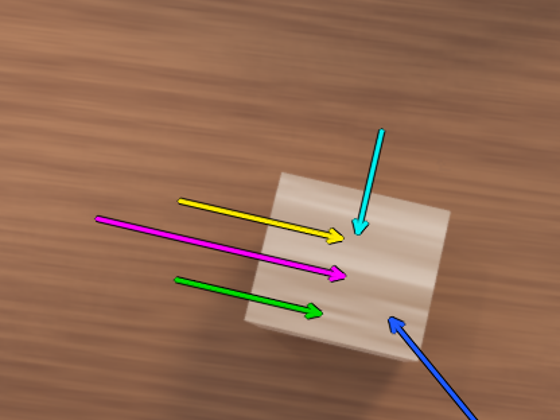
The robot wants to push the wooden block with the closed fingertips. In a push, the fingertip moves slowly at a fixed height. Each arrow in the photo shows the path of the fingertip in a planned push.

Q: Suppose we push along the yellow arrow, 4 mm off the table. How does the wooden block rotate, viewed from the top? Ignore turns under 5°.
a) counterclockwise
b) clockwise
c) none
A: b
